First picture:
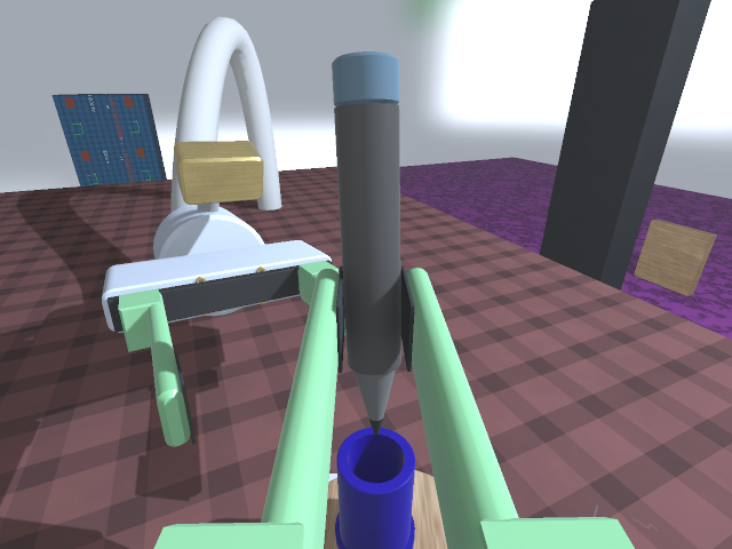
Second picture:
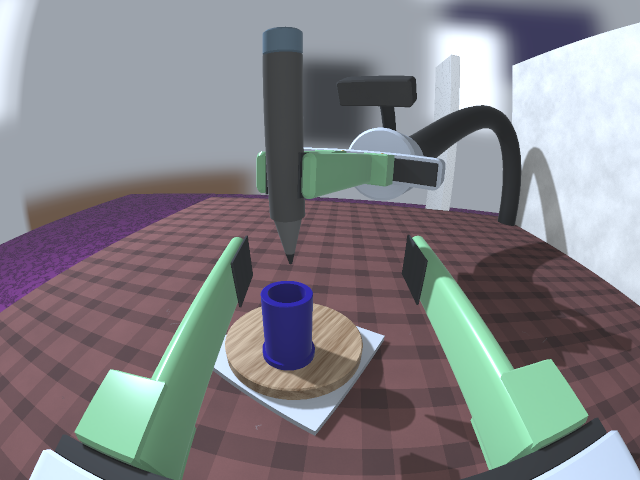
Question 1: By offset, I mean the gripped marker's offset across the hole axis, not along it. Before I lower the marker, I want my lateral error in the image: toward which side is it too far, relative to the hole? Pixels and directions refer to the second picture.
The right.

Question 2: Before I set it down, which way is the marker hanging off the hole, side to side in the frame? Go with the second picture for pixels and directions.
Right

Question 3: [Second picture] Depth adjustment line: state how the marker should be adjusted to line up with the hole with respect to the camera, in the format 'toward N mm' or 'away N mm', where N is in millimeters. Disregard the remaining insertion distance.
toward 3 mm

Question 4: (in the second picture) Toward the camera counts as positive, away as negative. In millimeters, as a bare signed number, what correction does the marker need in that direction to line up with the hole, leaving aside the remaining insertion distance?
3

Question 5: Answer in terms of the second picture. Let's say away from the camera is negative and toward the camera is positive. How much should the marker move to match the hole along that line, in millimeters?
+3 mm

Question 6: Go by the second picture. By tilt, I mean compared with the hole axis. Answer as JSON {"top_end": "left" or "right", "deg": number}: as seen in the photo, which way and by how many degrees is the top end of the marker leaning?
{"top_end": "left", "deg": 3}

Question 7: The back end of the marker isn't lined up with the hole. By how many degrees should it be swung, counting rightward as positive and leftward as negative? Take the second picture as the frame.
+3°

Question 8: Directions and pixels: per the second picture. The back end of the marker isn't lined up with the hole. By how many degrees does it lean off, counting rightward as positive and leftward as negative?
-3°

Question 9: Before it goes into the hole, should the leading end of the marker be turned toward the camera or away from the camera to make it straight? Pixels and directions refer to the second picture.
toward

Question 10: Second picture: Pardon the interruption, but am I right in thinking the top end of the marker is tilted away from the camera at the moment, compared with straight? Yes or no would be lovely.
No

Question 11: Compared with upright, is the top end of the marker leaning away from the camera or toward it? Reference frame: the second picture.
toward
